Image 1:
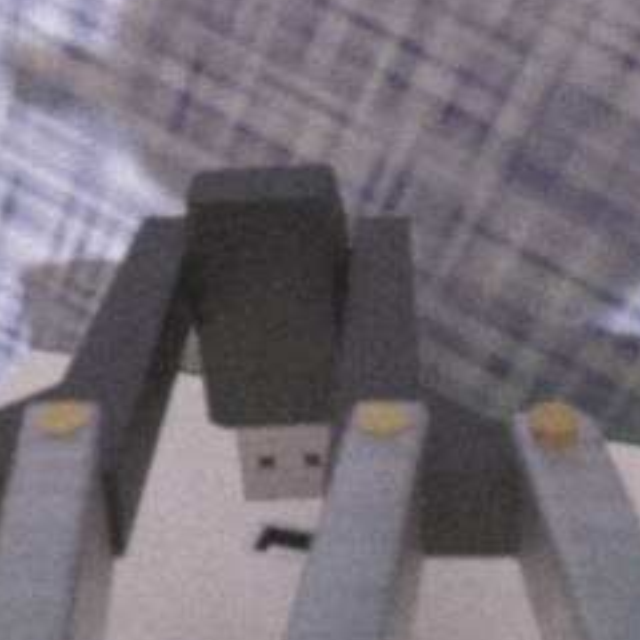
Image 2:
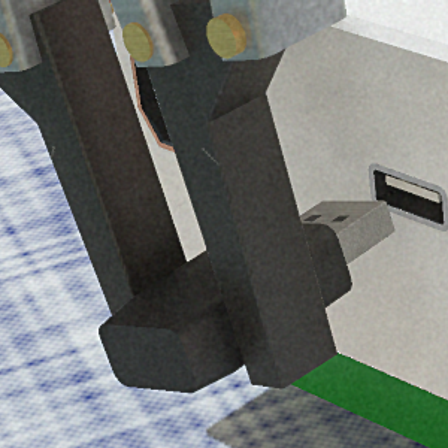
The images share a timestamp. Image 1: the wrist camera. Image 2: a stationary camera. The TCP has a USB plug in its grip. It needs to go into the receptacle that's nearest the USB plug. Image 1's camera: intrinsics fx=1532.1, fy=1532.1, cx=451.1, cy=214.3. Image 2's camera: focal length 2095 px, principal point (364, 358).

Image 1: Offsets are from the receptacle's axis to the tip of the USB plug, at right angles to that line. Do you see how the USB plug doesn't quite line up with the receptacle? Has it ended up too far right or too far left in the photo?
It's ended up too far left.
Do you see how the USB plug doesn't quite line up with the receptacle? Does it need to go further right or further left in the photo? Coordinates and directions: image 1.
It needs to go further right.
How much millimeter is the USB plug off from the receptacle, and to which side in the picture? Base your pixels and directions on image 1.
0.8 mm to the left
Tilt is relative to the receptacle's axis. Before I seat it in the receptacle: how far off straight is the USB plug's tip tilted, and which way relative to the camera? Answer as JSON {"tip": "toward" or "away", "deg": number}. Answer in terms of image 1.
{"tip": "toward", "deg": 2}
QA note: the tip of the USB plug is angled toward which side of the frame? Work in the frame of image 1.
Right
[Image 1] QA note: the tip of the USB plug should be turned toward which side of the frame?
Left
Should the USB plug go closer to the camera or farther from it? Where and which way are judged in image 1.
Farther
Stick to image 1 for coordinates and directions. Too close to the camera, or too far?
Too close.
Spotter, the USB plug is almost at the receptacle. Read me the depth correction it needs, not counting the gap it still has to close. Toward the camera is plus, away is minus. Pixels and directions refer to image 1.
-1.5 mm
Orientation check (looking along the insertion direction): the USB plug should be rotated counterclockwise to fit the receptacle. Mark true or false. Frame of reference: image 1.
False
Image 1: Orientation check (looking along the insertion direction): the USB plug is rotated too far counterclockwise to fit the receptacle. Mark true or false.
True
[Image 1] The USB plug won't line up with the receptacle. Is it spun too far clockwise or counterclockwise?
It's spun 15° too far counterclockwise.
